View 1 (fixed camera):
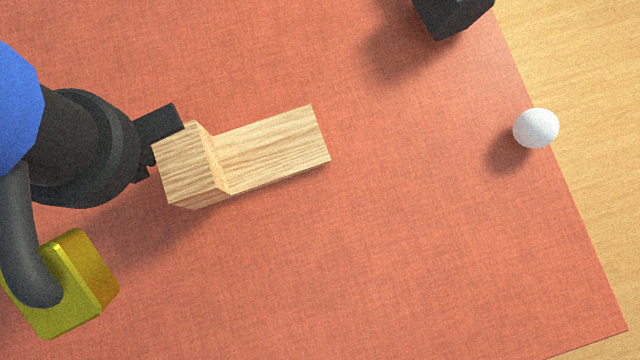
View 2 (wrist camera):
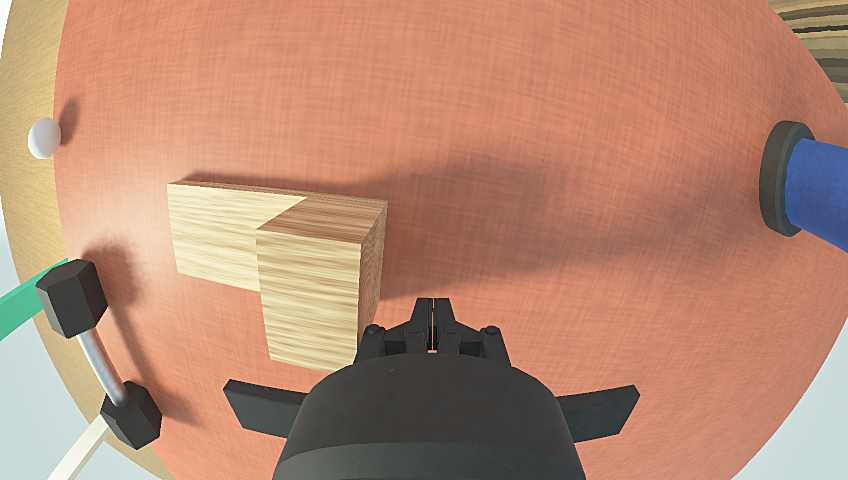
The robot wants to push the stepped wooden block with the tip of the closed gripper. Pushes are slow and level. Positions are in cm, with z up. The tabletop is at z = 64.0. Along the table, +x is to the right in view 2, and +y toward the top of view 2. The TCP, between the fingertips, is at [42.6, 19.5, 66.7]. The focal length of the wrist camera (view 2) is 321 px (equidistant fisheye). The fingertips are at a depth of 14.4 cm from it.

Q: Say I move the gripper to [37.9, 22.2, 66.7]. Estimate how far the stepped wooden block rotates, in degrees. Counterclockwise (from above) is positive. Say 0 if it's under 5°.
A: 8

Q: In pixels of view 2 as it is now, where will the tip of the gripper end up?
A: [326, 252]

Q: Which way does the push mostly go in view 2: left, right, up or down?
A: left

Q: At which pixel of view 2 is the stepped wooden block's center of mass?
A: [293, 260]
